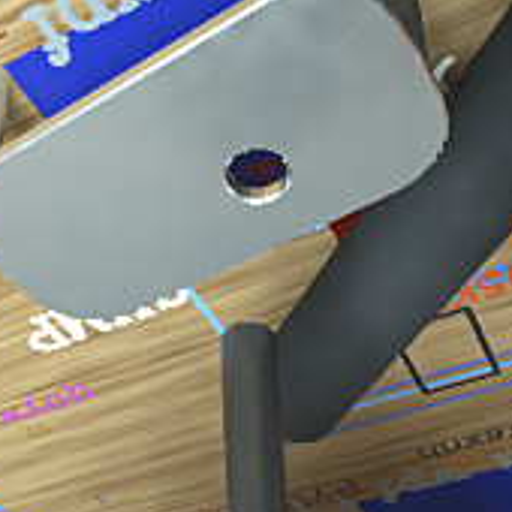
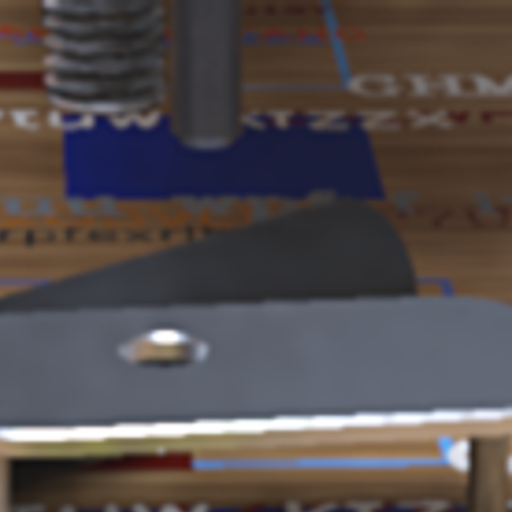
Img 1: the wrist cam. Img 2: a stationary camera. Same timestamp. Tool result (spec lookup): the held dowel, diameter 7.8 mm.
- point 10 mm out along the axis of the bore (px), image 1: [258, 227]
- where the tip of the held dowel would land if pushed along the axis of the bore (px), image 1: [246, 220]
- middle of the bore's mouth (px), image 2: [163, 350]

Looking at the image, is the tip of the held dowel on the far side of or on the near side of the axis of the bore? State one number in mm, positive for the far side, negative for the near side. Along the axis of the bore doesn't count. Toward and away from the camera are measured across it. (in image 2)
7.0

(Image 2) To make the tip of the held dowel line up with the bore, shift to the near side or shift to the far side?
near side
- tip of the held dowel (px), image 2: [207, 142]
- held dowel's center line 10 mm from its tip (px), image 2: [206, 50]

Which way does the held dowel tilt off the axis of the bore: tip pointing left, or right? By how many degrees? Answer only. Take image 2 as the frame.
0 degrees
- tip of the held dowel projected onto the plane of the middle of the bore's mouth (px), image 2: [207, 327]
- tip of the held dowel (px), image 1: [247, 332]

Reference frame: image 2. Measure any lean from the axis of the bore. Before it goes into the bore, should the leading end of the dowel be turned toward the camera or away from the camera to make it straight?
away

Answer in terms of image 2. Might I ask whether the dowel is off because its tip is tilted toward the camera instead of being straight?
Yes
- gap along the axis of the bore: 21.6 mm

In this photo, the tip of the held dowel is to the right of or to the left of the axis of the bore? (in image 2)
right

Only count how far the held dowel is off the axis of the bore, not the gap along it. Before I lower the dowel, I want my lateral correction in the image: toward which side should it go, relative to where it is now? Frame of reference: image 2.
The left.
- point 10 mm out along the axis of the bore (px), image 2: [163, 264]
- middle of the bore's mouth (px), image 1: [257, 176]

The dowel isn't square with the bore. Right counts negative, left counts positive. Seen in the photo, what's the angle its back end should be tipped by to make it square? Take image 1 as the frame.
2°

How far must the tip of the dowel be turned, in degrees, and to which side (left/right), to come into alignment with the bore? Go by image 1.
2 degrees, right
